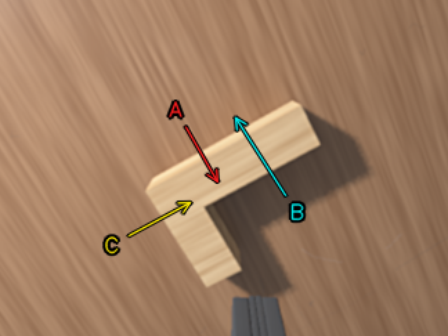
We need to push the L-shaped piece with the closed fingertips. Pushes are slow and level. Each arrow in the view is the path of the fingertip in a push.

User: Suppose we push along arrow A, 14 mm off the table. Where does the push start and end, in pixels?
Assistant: From [185, 126] to [217, 181]

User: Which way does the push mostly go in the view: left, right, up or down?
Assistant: down

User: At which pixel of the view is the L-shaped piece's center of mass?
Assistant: [222, 187]

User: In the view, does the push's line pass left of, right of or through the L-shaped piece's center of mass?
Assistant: Through it

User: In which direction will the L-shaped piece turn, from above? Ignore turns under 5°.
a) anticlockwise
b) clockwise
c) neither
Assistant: c
